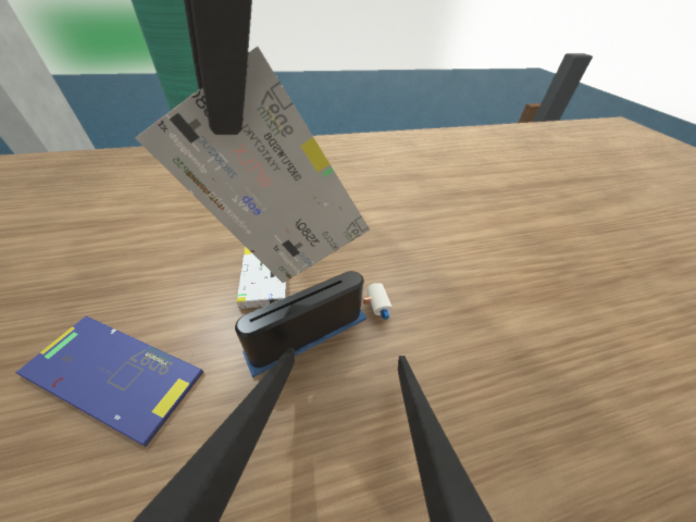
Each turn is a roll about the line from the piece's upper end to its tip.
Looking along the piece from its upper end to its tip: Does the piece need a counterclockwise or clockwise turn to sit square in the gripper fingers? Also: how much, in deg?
5 deg counterclockwise
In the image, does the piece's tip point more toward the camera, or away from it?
Away
